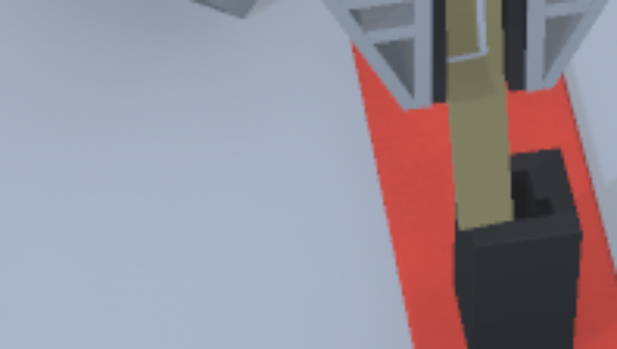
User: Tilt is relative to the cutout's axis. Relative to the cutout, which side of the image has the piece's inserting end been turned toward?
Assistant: Right
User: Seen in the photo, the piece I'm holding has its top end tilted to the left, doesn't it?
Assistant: Yes
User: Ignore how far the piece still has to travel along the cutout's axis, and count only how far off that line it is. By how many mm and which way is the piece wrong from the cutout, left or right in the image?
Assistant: 5.2 mm left
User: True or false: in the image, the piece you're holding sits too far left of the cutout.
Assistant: True
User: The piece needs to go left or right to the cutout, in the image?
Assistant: Right
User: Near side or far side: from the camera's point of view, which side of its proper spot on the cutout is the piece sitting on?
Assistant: Near side
